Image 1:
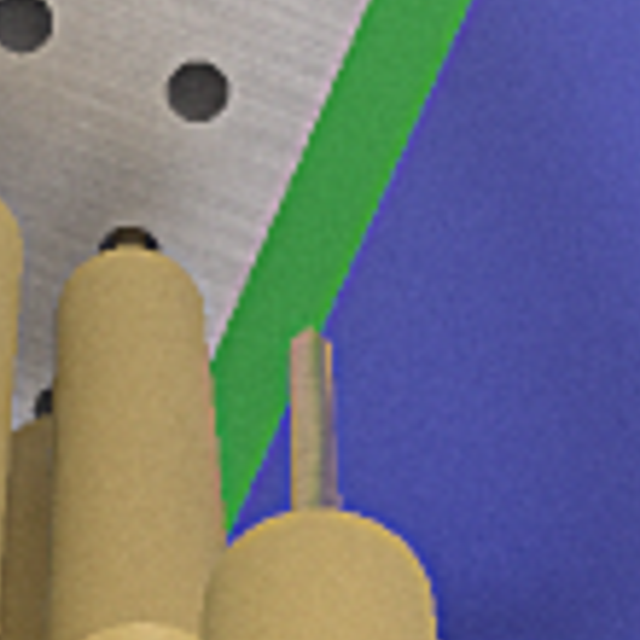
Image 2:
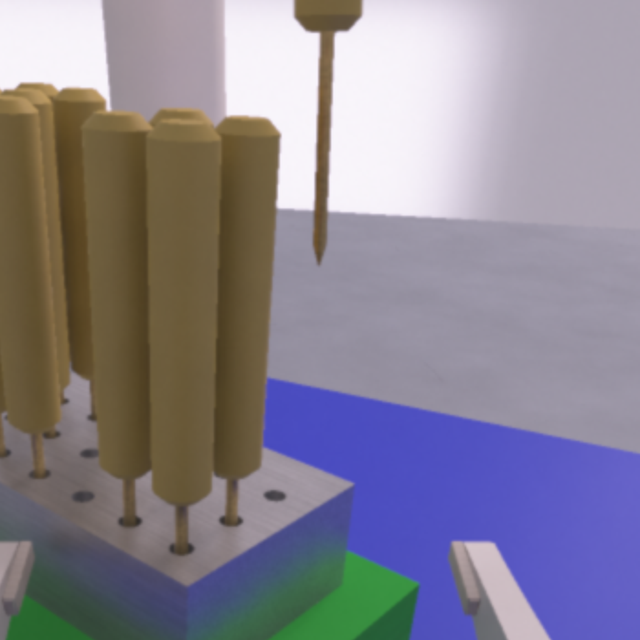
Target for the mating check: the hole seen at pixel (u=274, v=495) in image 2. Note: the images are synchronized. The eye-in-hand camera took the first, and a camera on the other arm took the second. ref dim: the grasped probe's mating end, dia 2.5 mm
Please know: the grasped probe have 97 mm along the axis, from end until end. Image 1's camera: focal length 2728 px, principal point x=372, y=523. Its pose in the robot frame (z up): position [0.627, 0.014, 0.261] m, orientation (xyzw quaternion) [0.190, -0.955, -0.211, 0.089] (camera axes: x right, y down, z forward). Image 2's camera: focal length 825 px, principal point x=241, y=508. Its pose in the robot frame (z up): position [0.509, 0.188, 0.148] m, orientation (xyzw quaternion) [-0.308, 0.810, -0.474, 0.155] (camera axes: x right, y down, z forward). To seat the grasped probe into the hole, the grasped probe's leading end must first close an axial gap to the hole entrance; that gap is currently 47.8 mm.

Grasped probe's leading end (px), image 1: x=309, y=330
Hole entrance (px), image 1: x=197, y=91
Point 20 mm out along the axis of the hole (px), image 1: x=207, y=178
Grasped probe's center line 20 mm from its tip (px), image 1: x=313, y=462
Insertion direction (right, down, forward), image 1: [-0.09, -0.44, 0.90]
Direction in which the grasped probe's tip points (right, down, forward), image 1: [-0.03, -0.41, 0.91]
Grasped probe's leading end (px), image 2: x=318, y=266
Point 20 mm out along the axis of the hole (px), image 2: x=281, y=406
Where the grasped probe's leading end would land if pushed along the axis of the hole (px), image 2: x=298, y=500
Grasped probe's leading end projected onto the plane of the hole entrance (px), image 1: x=265, y=91

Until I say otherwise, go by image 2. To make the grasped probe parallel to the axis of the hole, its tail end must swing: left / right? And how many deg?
3 degrees right

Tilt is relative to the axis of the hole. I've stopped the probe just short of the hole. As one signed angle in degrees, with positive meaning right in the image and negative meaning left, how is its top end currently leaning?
-3°

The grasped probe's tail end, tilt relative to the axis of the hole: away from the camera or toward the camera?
Away

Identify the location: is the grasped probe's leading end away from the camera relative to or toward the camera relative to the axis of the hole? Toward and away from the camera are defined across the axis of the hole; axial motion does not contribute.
Toward

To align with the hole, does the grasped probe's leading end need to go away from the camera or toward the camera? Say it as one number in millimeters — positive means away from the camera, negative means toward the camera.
1.1

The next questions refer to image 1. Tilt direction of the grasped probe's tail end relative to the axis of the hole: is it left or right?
Left

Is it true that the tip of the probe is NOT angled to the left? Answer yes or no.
yes

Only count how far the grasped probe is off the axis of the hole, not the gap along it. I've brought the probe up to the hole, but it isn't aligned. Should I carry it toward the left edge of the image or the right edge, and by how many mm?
The left edge, 5.0 mm

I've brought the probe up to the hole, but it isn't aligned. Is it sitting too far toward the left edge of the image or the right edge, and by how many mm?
The right edge, 5.0 mm
